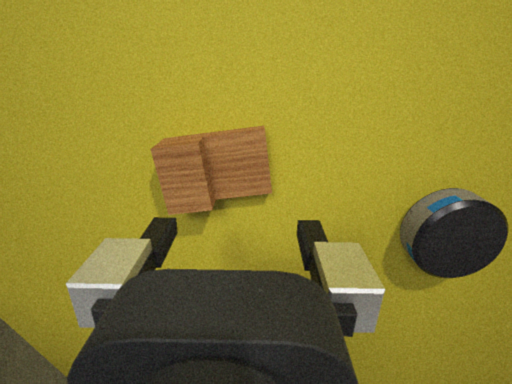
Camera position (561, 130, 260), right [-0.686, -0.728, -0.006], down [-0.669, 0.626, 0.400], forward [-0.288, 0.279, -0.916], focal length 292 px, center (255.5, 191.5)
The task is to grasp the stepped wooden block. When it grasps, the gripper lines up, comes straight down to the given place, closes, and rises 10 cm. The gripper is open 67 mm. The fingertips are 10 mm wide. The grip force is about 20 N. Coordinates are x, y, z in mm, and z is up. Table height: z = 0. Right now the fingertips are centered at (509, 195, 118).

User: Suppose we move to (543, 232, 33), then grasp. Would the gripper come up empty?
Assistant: No

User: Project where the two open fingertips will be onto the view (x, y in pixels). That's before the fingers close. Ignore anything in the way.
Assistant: (141, 173) and (222, 174)
